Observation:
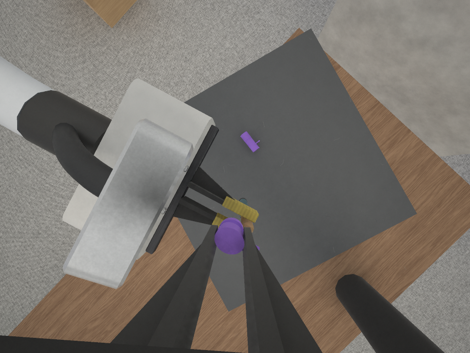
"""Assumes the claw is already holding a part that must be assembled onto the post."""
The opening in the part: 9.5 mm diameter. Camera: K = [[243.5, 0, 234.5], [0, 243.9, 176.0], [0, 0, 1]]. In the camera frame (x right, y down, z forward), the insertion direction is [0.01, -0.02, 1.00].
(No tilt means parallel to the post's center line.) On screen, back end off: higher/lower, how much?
Higher, 6°
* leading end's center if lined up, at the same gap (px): (248, 229)
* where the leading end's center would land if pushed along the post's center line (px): (231, 228)
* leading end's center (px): (231, 229)
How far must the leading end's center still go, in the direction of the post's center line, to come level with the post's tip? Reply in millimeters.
Can't tell exactly when looking along the axis: roughly 0 to 10 mm. A side view would settle it.
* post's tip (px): (247, 229)
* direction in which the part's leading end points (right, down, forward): [0.01, 0.08, 1.00]
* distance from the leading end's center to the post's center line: 11.7 mm
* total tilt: 6°
